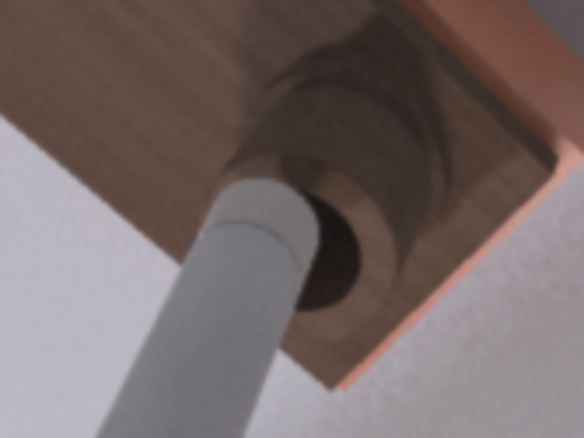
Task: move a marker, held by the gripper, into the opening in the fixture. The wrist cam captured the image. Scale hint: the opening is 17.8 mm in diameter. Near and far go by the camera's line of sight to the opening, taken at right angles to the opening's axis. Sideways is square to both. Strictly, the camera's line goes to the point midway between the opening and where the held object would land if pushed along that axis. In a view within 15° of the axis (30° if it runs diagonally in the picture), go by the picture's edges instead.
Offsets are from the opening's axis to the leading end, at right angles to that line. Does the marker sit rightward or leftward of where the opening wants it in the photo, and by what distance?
Leftward, 5.0 mm
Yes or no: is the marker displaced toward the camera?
Yes
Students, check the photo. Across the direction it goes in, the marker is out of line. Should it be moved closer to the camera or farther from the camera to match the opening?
Farther
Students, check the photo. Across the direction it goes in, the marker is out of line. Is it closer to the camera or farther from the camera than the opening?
Closer
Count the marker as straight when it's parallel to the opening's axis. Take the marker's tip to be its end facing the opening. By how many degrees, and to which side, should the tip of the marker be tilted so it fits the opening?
4° to the right
